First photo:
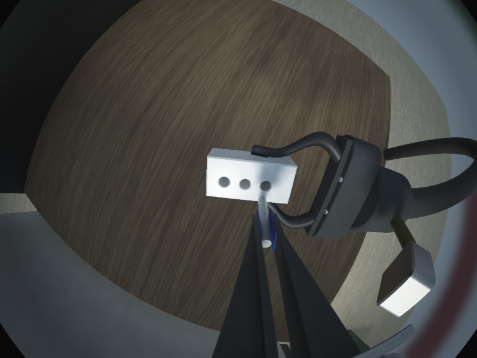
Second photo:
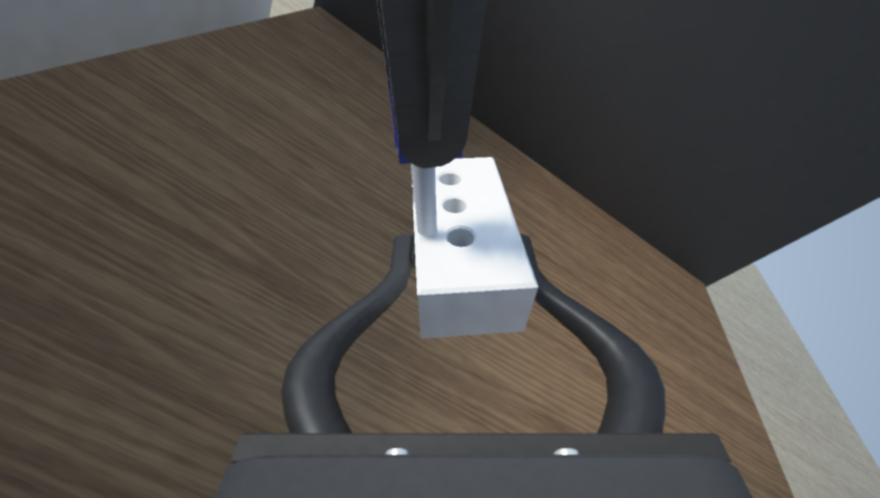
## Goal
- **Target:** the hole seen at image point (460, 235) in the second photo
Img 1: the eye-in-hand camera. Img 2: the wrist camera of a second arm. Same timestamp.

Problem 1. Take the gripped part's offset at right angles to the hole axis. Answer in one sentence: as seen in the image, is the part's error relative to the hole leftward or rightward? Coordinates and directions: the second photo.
Its error is leftward.
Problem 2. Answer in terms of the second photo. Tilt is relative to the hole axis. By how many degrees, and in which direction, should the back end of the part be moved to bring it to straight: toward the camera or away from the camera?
2°, toward the camera
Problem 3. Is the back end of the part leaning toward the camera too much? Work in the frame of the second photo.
No
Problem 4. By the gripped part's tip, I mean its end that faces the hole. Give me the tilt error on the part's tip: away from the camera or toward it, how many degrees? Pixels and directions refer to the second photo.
Toward the camera, 2°
